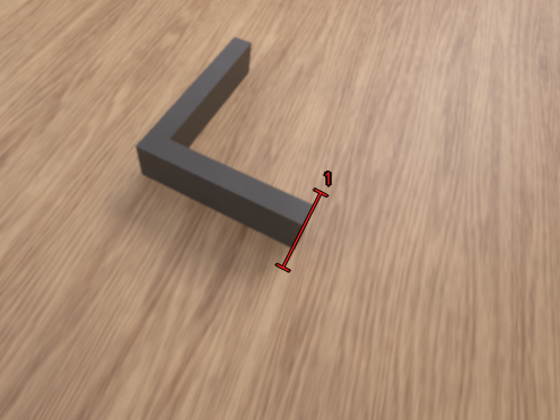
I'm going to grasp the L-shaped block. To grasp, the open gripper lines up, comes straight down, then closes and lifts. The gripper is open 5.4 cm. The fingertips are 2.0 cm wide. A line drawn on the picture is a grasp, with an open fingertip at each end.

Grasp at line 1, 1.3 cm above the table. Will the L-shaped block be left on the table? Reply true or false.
false
